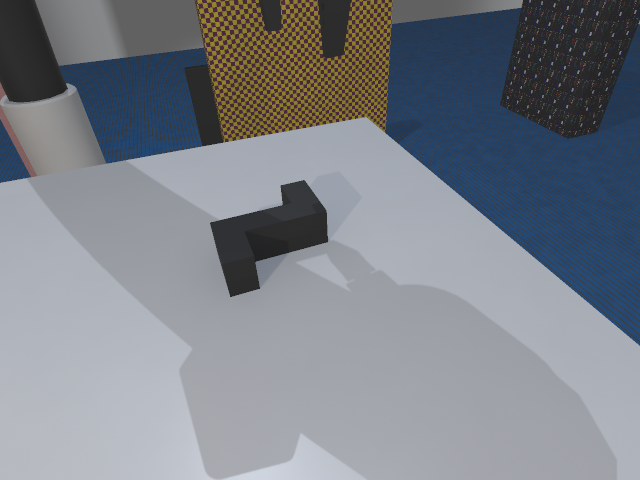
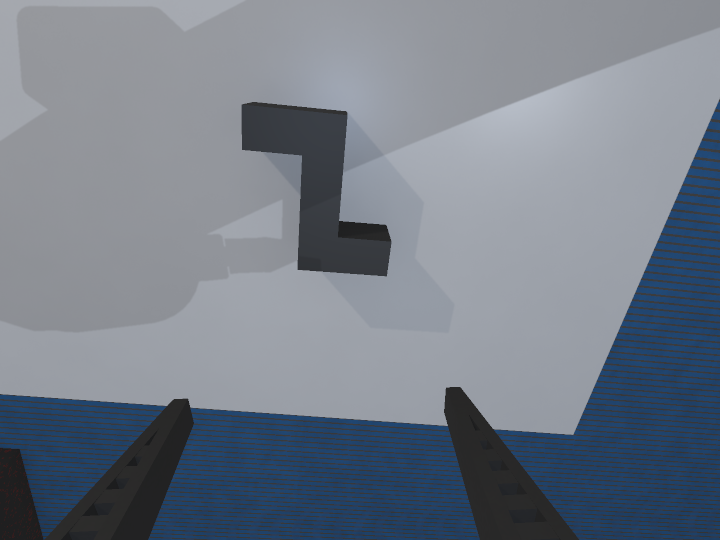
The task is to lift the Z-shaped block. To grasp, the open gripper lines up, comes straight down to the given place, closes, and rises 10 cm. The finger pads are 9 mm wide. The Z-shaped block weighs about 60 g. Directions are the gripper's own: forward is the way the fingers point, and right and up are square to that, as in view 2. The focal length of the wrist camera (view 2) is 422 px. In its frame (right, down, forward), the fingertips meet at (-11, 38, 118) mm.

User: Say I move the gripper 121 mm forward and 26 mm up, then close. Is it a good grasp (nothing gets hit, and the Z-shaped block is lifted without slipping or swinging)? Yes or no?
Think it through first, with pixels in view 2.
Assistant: Open fingertips: (258, 205) and (396, 200)
Their height above the table: 9 mm
Way in: clear.
The fingers overlap it by 18 mm from their tips.
Width at the pads: 19 mm
Once gripped, the pads press on it head-on.
Weight: about 60 g
Center of mass: (321, 191), 7 mm horizontally from the middle of where it's gripped
The pads can hold that.
Answer: Yes

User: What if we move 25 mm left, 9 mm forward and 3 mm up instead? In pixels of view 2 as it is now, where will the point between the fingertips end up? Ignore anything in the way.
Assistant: (233, 379)

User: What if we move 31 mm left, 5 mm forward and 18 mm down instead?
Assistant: (221, 443)

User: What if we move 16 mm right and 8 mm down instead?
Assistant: (376, 425)

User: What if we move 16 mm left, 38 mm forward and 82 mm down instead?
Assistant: (298, 493)
